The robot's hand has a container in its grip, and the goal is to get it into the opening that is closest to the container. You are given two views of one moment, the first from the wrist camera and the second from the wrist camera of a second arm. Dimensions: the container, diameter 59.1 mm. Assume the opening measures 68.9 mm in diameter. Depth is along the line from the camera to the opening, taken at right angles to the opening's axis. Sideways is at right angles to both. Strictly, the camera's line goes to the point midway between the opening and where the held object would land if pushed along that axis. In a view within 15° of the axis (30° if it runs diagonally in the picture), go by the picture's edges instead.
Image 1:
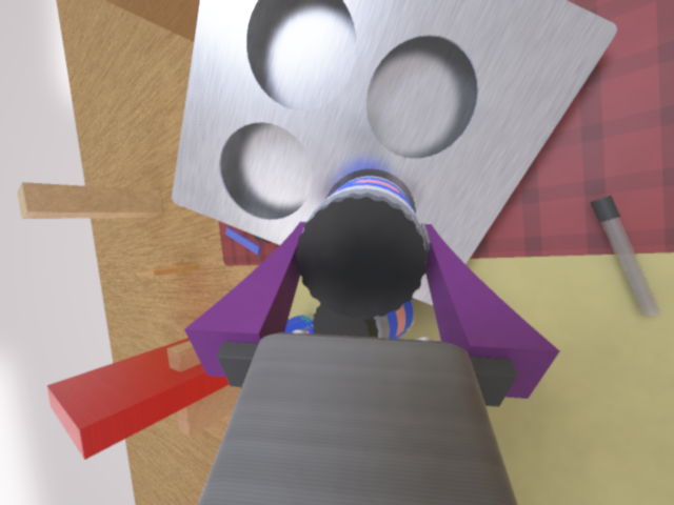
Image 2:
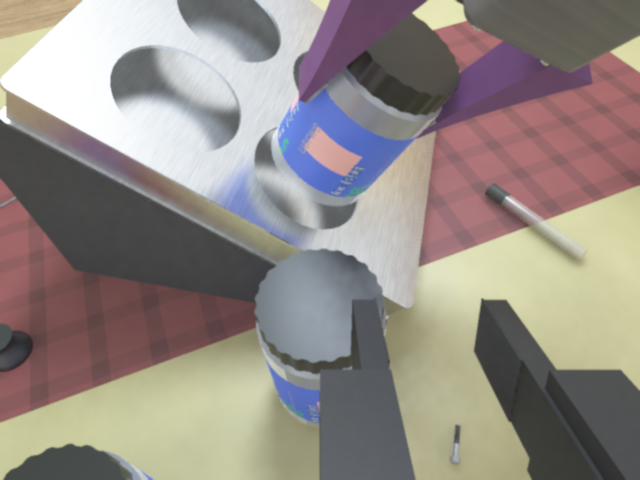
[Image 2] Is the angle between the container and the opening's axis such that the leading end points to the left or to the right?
Right
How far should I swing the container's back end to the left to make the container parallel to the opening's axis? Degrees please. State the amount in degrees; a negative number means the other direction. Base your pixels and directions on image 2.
-5
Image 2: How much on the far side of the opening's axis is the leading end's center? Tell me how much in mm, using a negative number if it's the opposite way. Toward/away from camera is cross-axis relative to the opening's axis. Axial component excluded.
1.1
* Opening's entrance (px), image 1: (368, 216)
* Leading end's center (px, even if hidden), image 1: (368, 219)
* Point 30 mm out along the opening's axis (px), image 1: (368, 229)
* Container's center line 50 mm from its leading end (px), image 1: (364, 239)
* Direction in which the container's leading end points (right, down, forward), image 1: [0.15, -0.33, 0.93]
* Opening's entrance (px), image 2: (309, 175)
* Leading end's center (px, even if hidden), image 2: (319, 163)
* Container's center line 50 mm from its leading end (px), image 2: (366, 101)
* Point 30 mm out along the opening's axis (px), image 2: (337, 146)
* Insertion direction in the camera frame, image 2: [-0.50, 0.43, 0.75]
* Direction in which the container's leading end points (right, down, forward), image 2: [-0.45, 0.49, 0.75]
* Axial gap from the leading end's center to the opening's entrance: 11.1 mm
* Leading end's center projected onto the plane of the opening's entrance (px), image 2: (309, 173)
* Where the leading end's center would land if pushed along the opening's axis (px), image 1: (368, 215)
